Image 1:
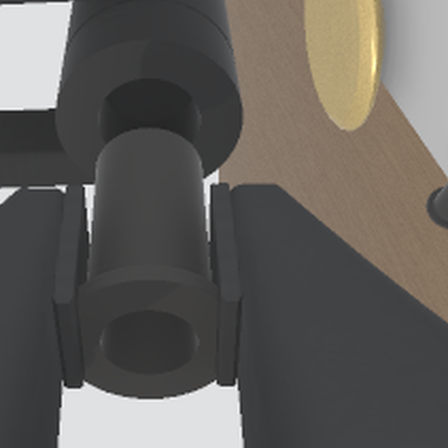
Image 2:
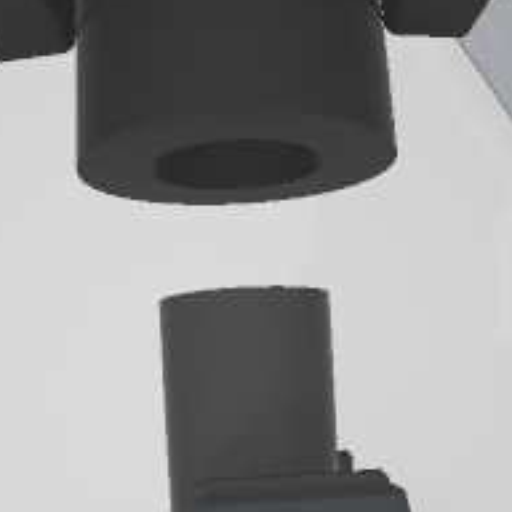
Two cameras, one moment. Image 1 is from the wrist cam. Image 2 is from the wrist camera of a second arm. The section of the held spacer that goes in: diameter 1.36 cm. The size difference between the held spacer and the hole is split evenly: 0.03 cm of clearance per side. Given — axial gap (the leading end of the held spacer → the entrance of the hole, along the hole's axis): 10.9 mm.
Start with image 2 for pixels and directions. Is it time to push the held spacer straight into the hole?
Yes. It's lined up and straight, so slide it straight in.
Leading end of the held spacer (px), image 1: (149, 171)
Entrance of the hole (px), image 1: (149, 121)
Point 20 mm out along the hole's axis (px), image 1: (149, 218)
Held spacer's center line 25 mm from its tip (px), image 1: (149, 321)
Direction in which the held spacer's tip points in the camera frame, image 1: [0.01, -0.60, 0.80]
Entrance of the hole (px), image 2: (237, 166)
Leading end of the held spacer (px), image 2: (244, 297)
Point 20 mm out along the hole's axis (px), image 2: (250, 410)
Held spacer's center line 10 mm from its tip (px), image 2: (250, 422)
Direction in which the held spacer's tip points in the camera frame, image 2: [-0.05, -1.00, -0.06]
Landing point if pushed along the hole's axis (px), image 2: (237, 166)
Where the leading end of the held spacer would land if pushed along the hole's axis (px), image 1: (149, 121)
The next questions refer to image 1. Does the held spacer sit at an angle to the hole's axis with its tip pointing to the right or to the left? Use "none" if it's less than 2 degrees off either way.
none
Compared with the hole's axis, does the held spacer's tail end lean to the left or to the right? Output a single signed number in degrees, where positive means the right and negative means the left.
0.0
